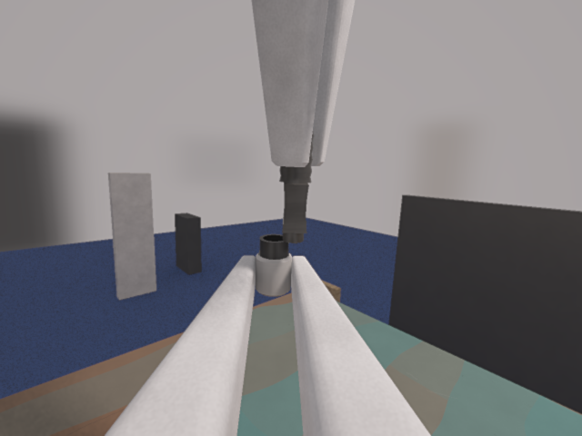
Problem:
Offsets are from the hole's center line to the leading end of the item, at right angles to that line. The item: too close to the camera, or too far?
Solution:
Too close
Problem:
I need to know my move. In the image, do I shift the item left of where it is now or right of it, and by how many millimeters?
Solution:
Left of it, 8.0 mm
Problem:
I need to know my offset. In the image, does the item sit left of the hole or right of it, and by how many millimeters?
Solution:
Right of it, 8.0 mm
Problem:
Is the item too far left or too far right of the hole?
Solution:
right
